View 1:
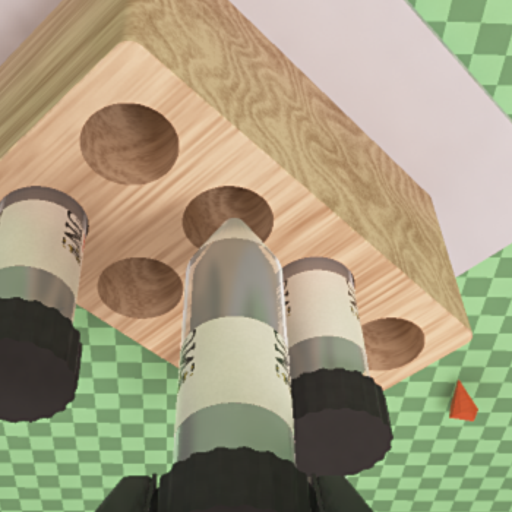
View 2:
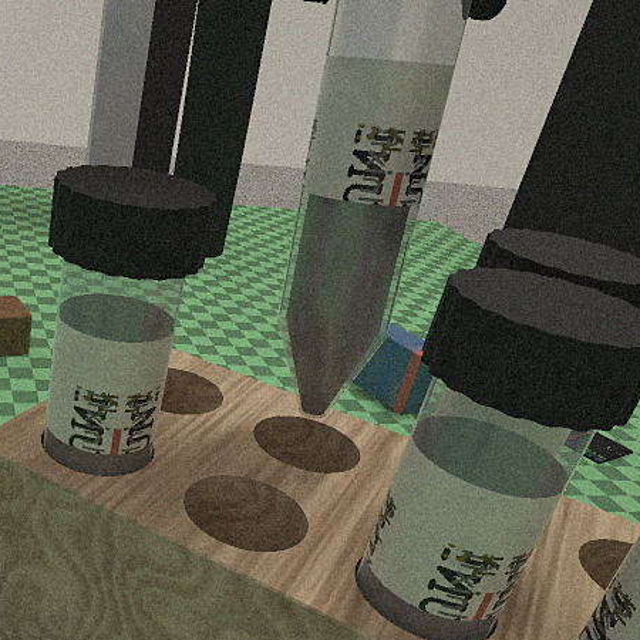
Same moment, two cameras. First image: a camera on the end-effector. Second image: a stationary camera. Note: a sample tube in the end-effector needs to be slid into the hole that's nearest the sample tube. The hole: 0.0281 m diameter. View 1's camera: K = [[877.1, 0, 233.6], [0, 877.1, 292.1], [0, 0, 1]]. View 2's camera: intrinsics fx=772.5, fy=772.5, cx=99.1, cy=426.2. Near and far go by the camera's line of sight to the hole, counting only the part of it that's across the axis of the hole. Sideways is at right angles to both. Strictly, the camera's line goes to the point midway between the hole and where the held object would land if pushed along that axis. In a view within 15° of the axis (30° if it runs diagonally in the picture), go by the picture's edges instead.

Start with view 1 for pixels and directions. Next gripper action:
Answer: Swing the sample tube's back end 5 degrees to the far side, pivoting on its tip. Move the sample tube 1.8 mm left and 3.8 mm to the far side. Then guide it straight in.
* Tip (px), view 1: (234, 227)
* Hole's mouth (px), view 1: (228, 222)
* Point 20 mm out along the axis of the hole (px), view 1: (229, 266)
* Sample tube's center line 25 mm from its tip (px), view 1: (234, 279)
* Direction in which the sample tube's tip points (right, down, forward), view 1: [0.00, -0.63, 0.77]
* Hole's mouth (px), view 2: (306, 442)
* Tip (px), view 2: (312, 413)
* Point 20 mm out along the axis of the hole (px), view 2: (327, 375)
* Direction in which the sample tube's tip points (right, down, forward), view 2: [-0.08, 0.90, 0.44]
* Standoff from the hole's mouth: 6.7 mm
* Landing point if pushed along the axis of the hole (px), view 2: (305, 435)
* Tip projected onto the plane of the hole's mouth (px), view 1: (233, 212)
